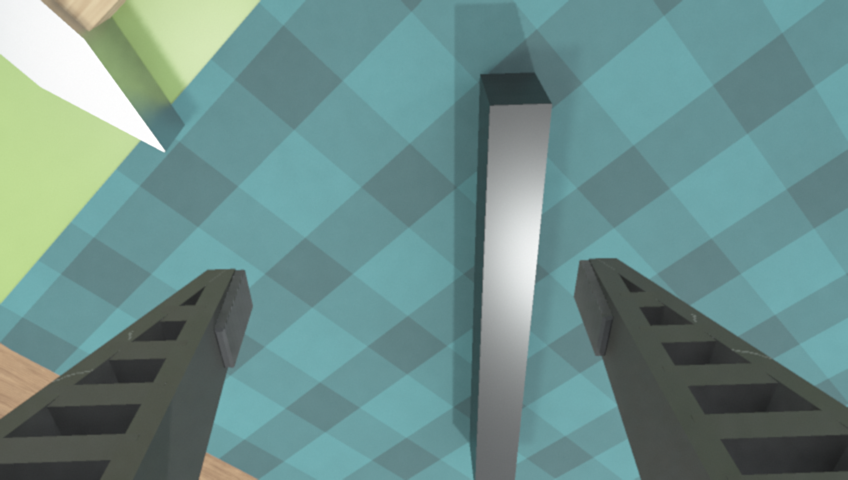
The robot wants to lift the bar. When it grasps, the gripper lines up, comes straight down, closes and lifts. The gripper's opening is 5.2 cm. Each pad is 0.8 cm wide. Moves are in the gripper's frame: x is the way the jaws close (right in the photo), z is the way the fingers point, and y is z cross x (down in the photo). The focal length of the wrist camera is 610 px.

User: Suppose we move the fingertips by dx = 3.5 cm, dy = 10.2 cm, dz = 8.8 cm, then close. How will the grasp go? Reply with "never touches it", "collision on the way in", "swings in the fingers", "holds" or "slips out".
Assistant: never touches it

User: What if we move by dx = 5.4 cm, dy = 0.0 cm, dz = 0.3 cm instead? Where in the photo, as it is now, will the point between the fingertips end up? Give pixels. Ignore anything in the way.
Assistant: [742, 261]

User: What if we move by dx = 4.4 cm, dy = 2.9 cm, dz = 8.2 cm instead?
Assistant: [558, 186]
